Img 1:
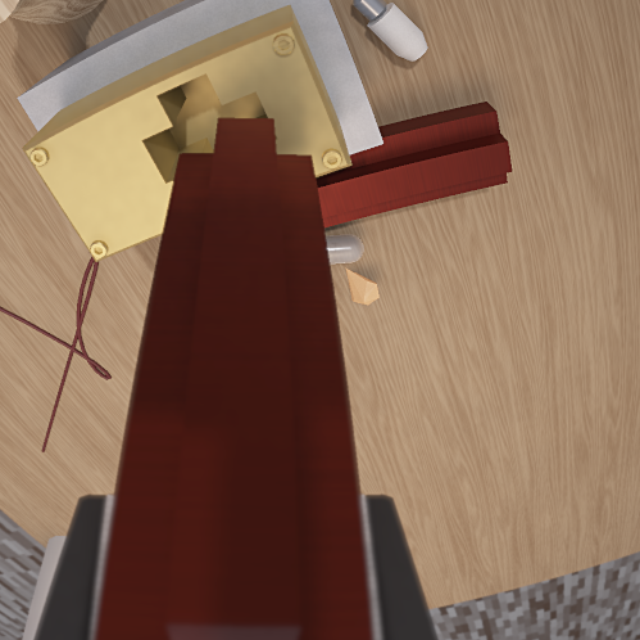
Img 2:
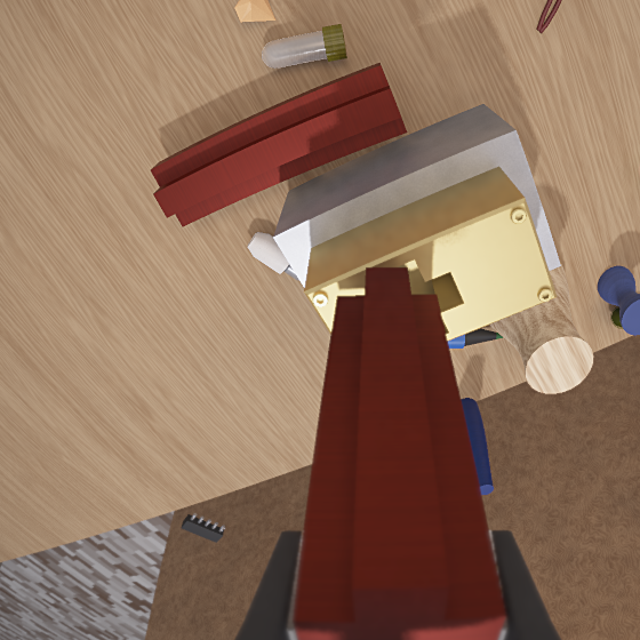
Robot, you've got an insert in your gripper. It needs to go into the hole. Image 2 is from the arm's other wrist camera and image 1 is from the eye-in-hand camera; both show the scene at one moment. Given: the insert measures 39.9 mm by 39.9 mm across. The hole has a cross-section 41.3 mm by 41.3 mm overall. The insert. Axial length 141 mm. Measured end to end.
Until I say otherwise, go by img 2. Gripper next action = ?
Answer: Tilt the insert's tail end 6° away from the camera, pivoting on its tip. Turn it 25° counterclockwise, as seen from its tail end. Shift the insert 12 mm right and 8 mm away from the camera. Then push it straight in.
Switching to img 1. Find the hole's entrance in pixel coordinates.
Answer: x=208, y=138
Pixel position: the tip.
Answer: x=245, y=176
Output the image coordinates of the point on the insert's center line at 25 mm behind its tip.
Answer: x=244, y=220
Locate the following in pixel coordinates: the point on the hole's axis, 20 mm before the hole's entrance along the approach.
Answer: x=202, y=161
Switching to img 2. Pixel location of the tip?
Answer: x=387, y=313
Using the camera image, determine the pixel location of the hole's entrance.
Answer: x=414, y=305
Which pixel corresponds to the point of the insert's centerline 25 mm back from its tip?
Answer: x=388, y=344
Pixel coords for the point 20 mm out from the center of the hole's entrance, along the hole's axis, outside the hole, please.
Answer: x=418, y=331
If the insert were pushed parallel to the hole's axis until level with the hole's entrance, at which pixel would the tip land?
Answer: x=385, y=293
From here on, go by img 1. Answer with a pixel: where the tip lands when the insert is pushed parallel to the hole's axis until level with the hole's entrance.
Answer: x=247, y=158
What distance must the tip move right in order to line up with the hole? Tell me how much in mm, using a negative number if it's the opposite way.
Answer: -14
